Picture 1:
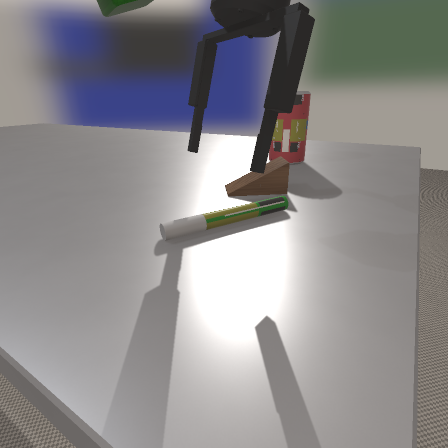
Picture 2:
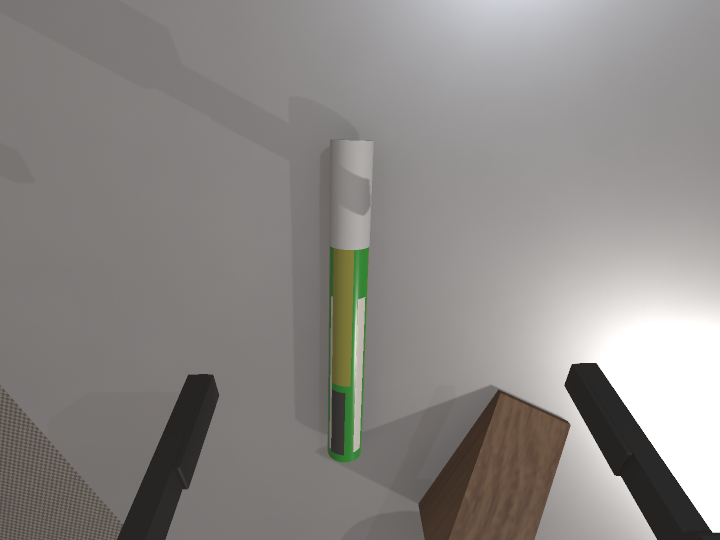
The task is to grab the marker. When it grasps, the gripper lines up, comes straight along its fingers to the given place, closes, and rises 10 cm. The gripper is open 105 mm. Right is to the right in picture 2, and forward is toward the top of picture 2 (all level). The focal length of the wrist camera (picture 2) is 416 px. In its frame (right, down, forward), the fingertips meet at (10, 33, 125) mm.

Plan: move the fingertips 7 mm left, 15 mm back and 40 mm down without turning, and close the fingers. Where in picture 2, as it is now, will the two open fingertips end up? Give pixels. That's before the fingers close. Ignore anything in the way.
(233, 360) and (494, 352)

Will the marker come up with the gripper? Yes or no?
No
